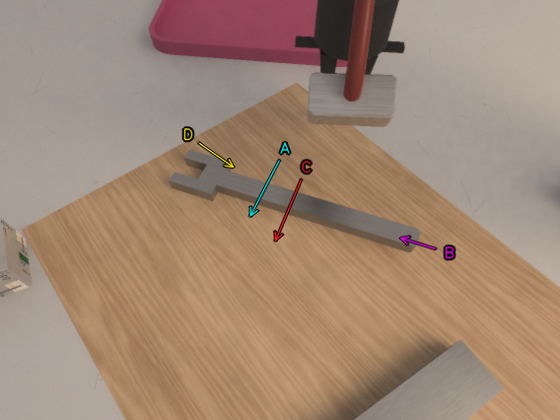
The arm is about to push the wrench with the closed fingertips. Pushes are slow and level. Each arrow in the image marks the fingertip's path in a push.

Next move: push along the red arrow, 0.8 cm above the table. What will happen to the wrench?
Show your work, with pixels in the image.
The push goes from (301, 179) to (275, 240).
In the image, it goes mostly down.
The center of mass is at (280, 199).
The push's line passes right of the center of mass.
Pushing down, right of the center of mass, turns it clockwise.
Answer: It slides, and turns clockwise by about 30° (seen from above).
